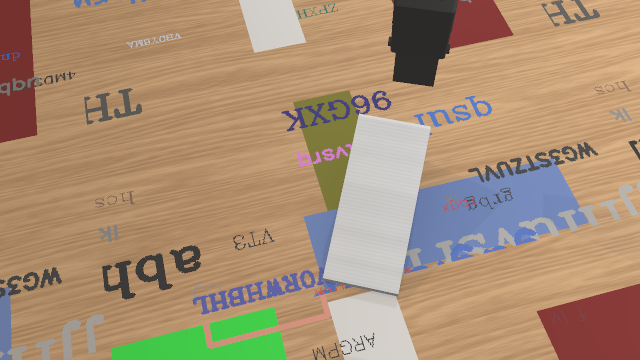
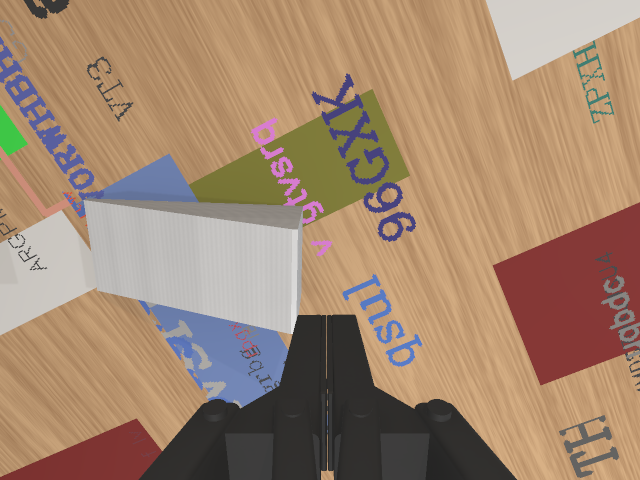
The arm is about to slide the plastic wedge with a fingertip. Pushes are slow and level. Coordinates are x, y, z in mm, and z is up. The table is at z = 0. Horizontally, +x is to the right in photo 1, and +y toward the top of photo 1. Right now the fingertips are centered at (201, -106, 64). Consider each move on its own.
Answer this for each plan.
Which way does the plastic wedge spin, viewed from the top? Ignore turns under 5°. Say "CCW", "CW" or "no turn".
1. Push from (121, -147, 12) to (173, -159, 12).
CCW
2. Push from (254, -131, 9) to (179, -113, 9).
CCW
